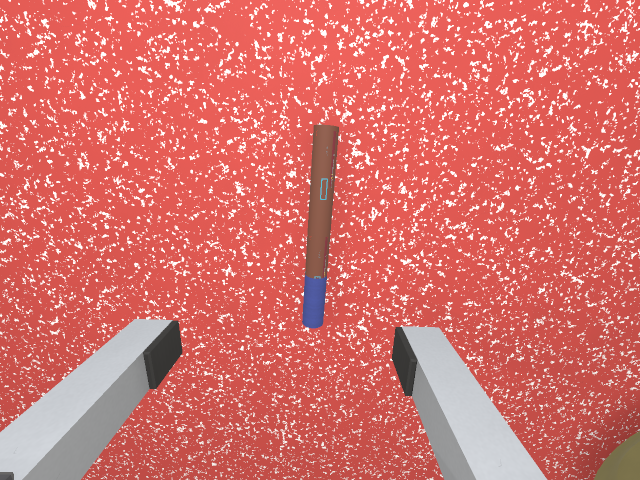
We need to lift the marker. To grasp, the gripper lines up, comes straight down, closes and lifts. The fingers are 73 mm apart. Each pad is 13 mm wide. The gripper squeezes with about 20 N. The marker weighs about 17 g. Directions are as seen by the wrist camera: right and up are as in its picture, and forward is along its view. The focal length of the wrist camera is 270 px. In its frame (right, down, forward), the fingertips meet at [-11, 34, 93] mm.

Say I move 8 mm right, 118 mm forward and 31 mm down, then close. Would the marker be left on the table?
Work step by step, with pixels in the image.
Open fingertips: [269, 322] and [362, 324]
Their height above the table: 6 mm
Way in: clear.
The fingers overlap it by 10 mm from their tips.
Width at the pads: 15 mm
Once gripped, the pads press on it head-on.
Weight: about 17 g
Center of mass: [318, 234], 69 mm horizontally from the middle of where it's gripped
The pads can hold that.
Answer: No.
